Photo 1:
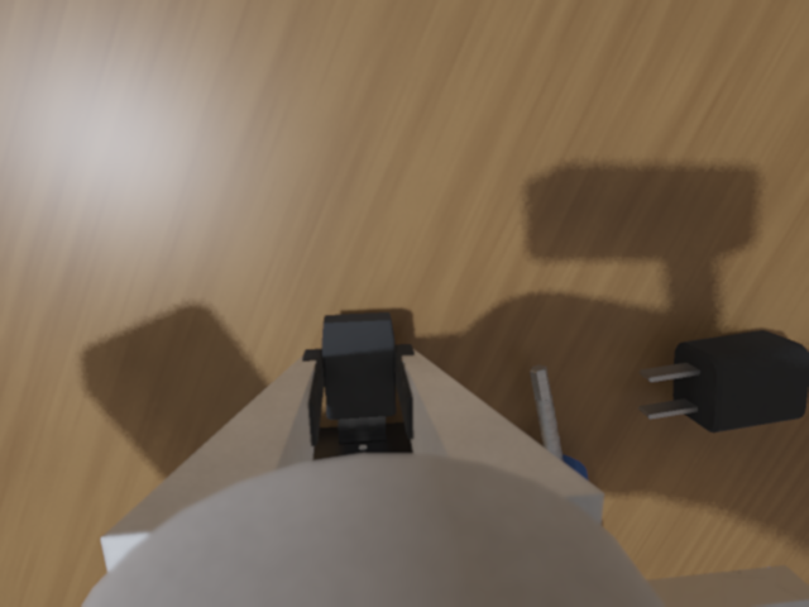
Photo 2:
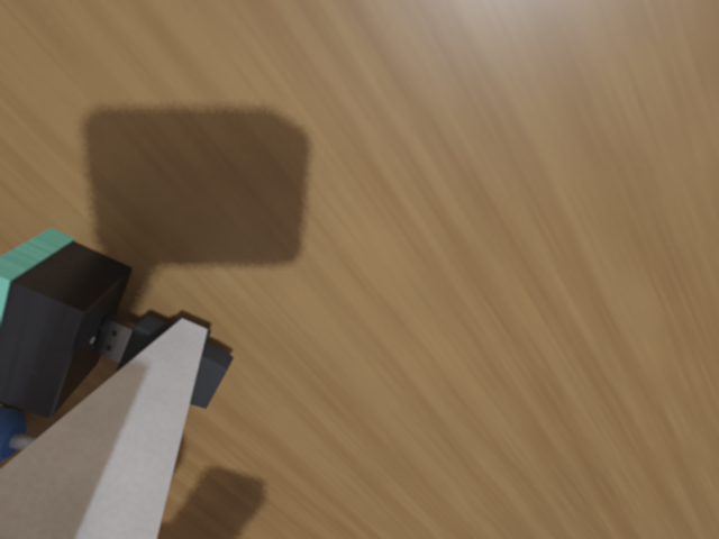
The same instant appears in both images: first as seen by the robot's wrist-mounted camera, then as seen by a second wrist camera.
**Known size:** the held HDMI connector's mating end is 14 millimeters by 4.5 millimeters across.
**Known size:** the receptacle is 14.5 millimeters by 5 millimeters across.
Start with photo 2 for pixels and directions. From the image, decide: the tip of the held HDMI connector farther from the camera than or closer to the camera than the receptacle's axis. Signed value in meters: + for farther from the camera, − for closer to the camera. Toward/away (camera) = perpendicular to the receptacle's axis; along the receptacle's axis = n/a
-0.0001

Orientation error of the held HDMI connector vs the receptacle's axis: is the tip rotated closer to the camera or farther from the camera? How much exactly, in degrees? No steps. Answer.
2° farther

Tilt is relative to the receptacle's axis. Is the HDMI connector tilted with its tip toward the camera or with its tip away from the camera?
It's tilted 2° with its tip away from the camera.
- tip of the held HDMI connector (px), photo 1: [362, 438]
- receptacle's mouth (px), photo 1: [362, 438]
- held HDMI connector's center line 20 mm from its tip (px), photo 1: [360, 378]
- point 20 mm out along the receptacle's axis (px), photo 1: [359, 377]
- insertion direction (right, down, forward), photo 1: [0.02, 0.97, 0.26]
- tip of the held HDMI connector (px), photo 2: [102, 330]
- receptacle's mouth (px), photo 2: [101, 329]
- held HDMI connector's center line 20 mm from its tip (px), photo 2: [164, 358]
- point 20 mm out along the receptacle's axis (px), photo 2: [165, 355]
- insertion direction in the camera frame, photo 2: [-0.87, -0.44, -0.23]
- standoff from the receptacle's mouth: 0.0003 m
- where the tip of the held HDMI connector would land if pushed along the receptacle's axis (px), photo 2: [101, 329]
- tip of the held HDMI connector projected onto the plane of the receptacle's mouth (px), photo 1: [362, 438]
